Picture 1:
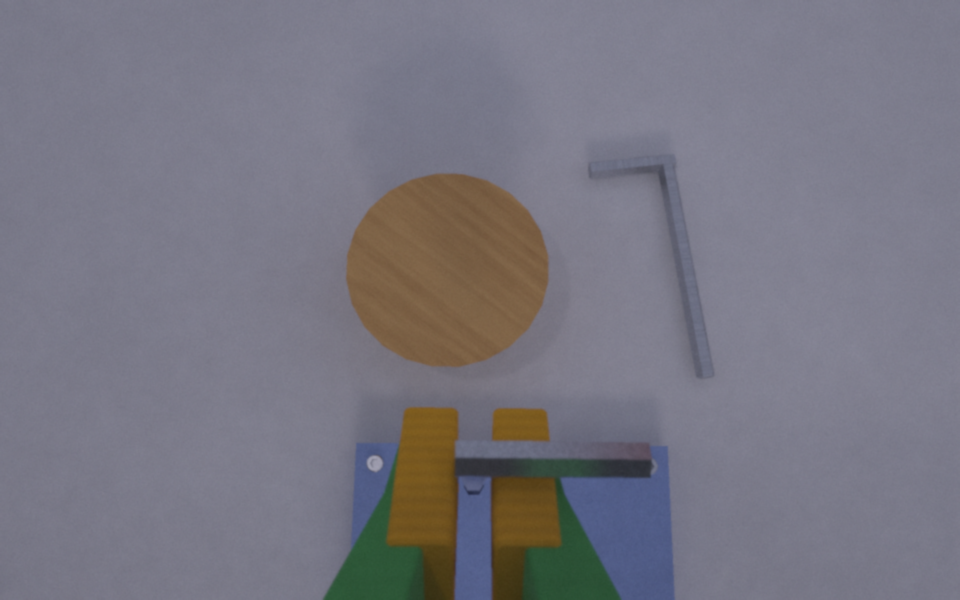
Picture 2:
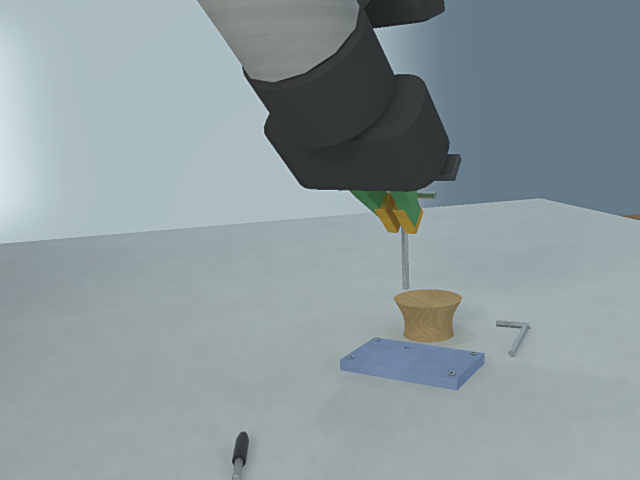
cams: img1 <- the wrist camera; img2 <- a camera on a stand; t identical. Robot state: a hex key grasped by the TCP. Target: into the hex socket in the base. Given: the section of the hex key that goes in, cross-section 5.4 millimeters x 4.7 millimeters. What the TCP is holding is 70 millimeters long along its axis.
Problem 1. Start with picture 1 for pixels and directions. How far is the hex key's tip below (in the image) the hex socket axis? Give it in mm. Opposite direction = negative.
+0.1
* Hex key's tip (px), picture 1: [473, 479]
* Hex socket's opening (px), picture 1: [473, 485]
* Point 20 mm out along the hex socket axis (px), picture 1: [473, 483]
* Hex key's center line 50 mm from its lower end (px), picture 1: [474, 466]
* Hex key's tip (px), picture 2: [405, 288]
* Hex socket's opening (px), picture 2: [407, 347]
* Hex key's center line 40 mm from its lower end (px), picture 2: [404, 232]
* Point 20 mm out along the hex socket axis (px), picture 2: [406, 320]
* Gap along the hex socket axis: 43.6 mm
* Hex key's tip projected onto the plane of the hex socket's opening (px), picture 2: [407, 347]
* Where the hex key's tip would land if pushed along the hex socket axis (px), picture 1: [473, 486]
